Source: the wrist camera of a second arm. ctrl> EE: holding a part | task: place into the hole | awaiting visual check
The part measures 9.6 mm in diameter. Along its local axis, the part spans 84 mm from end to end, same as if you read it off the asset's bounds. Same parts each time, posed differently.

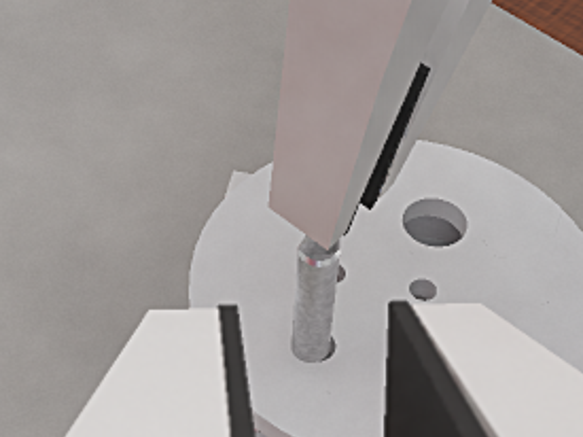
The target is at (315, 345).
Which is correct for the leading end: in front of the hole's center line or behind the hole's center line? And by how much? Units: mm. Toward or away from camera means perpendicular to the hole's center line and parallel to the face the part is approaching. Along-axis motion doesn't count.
In front, 2.2 mm
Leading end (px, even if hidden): (310, 349)

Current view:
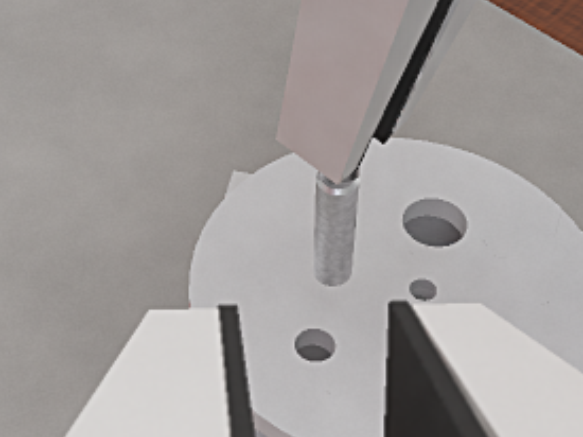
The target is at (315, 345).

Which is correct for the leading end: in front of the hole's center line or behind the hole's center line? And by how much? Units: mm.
Behind, 10.6 mm
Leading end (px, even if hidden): (332, 272)
